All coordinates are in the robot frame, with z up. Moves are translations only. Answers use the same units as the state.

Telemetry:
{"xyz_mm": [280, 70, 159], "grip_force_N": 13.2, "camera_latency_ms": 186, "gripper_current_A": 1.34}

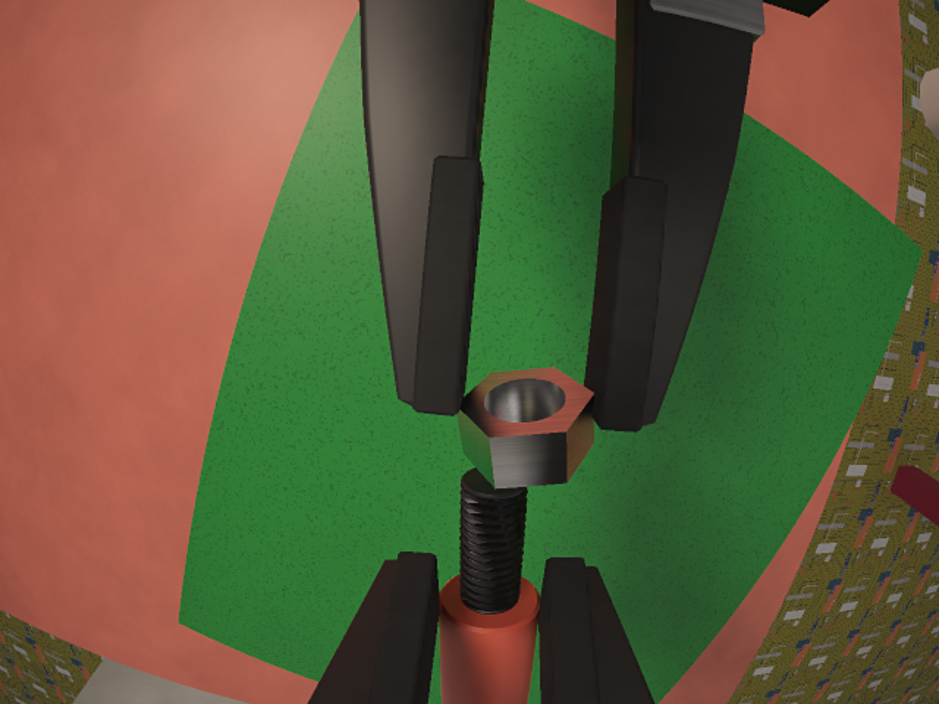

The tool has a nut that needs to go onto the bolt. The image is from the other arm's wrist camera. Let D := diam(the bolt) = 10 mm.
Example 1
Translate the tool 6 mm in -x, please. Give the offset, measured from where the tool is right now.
[-6, 0, 0]
